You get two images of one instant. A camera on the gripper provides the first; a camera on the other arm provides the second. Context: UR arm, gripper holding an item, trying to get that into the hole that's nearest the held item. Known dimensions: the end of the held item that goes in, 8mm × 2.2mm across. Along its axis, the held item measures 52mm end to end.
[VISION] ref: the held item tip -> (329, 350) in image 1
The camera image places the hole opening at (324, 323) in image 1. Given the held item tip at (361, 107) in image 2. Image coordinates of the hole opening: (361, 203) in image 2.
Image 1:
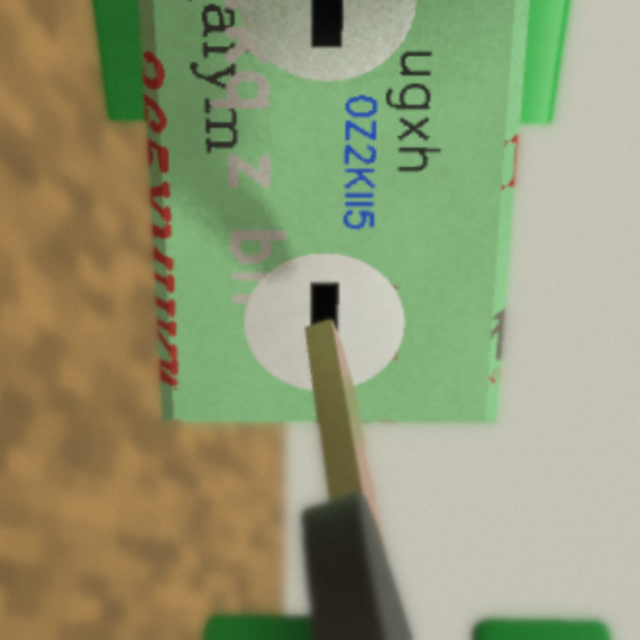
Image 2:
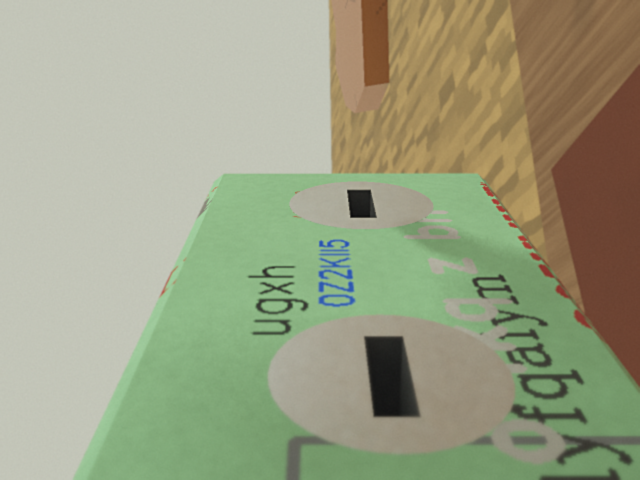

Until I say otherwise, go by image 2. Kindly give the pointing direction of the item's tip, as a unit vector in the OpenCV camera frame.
[0.07, 0.88, 0.48]
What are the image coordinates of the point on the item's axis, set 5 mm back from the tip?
(359, 49)
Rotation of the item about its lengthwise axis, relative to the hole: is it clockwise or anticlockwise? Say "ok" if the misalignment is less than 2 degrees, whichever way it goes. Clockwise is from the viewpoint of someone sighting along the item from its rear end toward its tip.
anticlockwise
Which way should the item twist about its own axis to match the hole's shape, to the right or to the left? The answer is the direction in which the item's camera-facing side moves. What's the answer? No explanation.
left
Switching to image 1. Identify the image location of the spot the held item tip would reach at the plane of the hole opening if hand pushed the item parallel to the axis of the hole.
(329, 286)
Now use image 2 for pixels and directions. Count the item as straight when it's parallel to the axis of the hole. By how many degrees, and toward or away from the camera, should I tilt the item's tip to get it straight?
6 degrees, toward the camera.
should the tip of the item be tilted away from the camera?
no
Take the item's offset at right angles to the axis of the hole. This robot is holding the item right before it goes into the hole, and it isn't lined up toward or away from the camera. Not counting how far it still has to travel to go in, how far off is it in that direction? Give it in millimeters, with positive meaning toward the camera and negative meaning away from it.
+3.7 mm
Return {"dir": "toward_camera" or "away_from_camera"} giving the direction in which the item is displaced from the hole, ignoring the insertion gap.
{"dir": "toward_camera"}
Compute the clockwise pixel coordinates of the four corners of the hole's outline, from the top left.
(346, 190), (370, 190), (377, 218), (350, 218)
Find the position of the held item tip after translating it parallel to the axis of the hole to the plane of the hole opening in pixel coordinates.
(359, 216)
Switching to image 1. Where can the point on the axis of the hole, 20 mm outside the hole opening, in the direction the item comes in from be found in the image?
(324, 465)
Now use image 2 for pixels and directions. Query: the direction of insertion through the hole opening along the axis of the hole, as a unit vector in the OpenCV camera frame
[0.00, 0.93, 0.38]
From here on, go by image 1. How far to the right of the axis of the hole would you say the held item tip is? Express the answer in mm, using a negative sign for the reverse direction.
0.4
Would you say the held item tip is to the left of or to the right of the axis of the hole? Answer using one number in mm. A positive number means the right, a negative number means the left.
0.4
